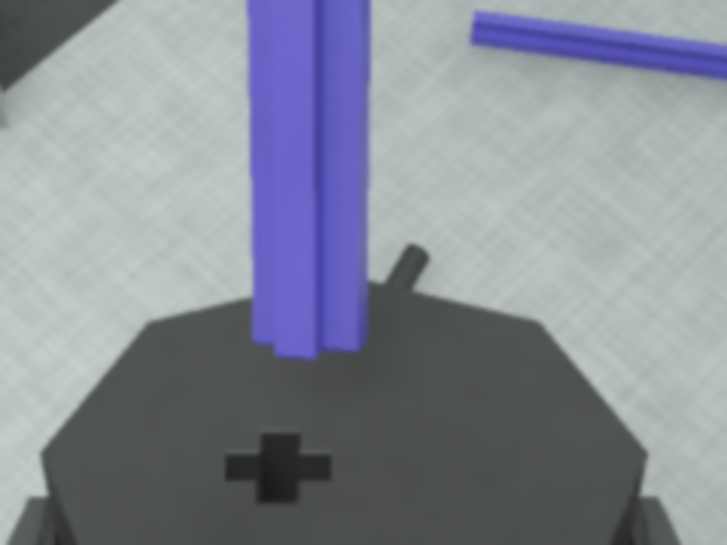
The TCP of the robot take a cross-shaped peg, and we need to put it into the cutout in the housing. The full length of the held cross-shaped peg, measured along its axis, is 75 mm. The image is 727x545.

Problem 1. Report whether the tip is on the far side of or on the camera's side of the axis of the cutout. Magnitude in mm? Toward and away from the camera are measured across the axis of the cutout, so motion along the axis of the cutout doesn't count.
far side, 3.1 mm

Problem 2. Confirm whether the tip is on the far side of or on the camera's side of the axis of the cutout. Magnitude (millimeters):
far side, 3.1 mm

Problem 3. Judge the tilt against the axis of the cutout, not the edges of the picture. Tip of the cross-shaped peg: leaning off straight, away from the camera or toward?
Toward

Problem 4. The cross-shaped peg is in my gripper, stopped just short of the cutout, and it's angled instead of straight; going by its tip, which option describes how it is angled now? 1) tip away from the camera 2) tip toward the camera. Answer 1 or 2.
2

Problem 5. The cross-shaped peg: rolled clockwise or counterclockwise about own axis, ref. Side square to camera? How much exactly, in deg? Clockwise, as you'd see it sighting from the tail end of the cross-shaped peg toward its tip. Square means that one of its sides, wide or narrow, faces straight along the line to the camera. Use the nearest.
clockwise, 16°

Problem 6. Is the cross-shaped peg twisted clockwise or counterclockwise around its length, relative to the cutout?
clockwise

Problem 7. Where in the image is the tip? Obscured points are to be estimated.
(310, 342)

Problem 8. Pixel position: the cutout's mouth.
(278, 466)

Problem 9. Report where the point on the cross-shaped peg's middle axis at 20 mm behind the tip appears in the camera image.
(309, 69)

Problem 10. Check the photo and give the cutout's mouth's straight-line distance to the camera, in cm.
12.4 cm

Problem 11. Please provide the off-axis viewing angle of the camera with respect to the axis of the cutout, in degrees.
48°

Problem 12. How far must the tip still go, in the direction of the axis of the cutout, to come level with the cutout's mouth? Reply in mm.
9.8 mm

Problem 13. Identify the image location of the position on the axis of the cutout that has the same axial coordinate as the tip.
(274, 369)

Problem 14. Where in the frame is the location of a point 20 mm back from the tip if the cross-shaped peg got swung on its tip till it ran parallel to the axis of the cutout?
(305, 103)

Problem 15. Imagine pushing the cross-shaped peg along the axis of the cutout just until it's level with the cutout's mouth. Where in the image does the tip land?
(312, 439)

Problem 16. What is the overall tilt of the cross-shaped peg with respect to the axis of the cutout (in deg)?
20°
